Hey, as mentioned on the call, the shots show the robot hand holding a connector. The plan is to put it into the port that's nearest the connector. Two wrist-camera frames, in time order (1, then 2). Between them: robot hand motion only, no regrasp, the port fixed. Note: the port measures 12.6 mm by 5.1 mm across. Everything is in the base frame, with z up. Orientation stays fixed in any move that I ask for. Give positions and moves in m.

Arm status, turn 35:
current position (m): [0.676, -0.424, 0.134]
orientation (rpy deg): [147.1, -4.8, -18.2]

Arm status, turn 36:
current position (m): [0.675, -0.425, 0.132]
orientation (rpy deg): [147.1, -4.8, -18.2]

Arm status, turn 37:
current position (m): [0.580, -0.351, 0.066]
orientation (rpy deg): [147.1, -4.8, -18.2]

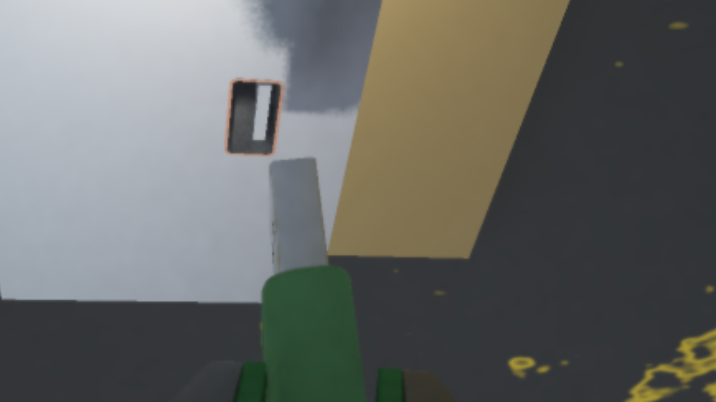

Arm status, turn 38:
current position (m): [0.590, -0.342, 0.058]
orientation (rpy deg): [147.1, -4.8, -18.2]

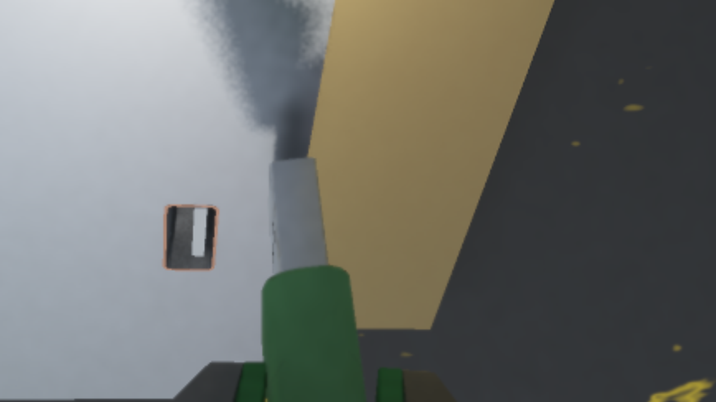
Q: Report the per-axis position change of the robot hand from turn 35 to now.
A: [-0.086, 0.082, -0.076]
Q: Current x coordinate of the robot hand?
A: 0.590
